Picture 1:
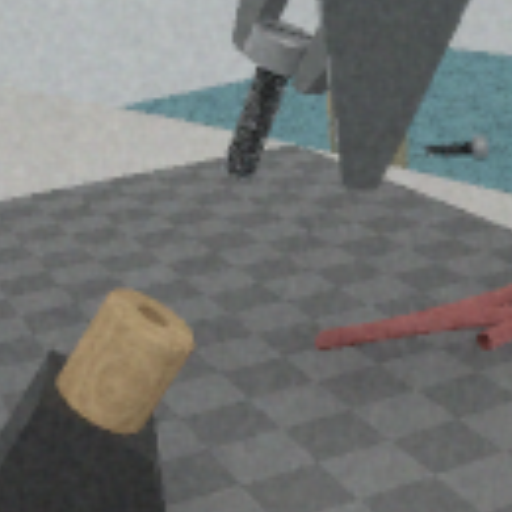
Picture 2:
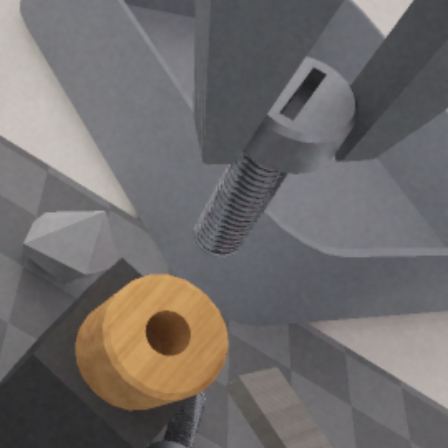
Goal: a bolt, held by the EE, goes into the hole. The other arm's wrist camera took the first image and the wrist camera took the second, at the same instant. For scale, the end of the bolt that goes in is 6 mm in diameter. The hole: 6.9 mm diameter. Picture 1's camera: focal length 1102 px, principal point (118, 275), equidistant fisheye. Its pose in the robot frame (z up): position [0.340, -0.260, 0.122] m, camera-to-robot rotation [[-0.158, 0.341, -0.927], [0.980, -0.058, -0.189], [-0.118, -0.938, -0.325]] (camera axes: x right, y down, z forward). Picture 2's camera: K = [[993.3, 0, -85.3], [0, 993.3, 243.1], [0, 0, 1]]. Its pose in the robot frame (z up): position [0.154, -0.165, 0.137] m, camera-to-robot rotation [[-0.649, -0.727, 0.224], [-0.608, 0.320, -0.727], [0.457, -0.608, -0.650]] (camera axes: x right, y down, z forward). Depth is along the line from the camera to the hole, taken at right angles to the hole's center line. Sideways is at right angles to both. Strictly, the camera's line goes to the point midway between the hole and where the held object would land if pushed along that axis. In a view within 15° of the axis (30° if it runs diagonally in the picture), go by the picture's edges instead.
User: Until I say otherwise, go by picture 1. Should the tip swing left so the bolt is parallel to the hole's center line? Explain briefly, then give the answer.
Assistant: Tip at (237, 172)
20 mm back along its center line: (275, 67)
If it were straight, that would be at (298, 72)
The difference has a component of 22.6 px left
At about 6.05 px/mm, that's 22.6 / 6.05 = 3.7 mm
Its tail end leans asin(3.7 / 20) = 11° that way, so its tip points right
Final answer: Yes
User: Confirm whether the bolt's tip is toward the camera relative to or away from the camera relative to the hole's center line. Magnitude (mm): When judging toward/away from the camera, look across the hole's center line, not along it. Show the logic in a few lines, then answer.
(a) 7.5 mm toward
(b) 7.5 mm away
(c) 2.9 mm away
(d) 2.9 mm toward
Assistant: Picture 1: tip at (237, 172), hole at (152, 315)
Picture 2: tip at (216, 237), hole at (168, 333)
Let g be the gap along the axis, d the offset away from picture 1's camera, and s the offset to the right in picture 1
s ≈ -0.8 mm
In picture 1 it looks 28.4 mm out along the axis: 0.95 g + 0.31 d = 28.4
In picture 2 it looks -7.5 mm across the axis (down is positive): 0.99 d + 0.15 s = -7.5
Solving: g = 32.3 mm, d = -7.5 mm
Final answer: a
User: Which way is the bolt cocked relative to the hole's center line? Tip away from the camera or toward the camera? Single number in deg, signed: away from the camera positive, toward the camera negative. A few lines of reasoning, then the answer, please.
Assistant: If it were straight, the bolt would be seen about 80° from end-on
It's seen about 66° from end-on
Its tail end leans 80 - 66 = 14° toward the camera, so its tip points away from the camera
Final answer: 14
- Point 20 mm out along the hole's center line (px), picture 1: (209, 226)
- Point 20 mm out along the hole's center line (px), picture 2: (214, 309)
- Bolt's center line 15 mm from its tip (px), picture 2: (261, 163)
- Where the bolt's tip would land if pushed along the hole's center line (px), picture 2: (142, 290)
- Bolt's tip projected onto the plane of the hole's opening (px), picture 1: (141, 324)
